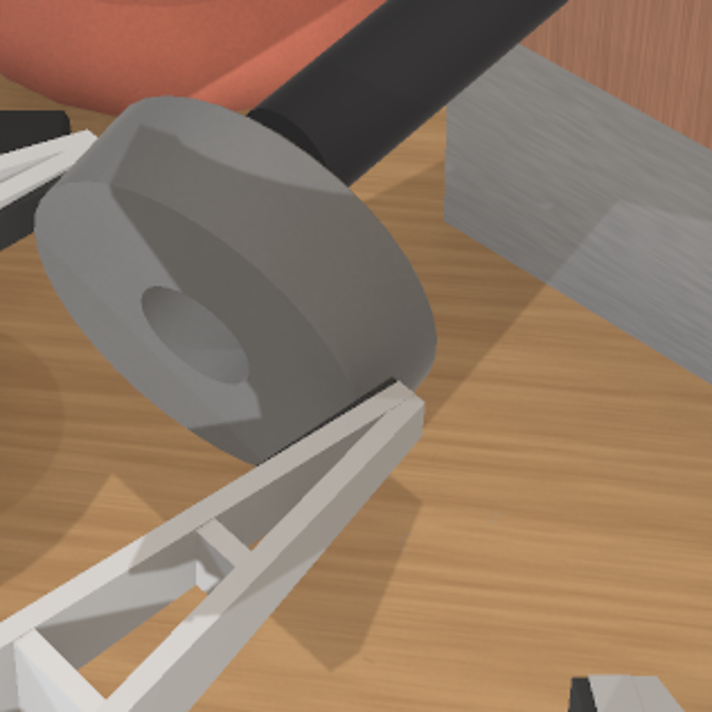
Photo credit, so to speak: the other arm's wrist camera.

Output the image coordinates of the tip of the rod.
(286, 160)

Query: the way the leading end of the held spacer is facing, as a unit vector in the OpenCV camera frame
[0.61, -0.70, 0.37]

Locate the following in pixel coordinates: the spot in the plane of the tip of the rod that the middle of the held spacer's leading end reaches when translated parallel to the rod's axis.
(333, 195)

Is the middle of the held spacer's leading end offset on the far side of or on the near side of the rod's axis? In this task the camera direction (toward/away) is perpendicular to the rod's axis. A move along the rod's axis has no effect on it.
near side

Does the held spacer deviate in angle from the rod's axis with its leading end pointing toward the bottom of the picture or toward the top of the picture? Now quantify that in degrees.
7.9 degrees up

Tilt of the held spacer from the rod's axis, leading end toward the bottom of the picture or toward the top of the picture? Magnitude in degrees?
7.9 degrees up
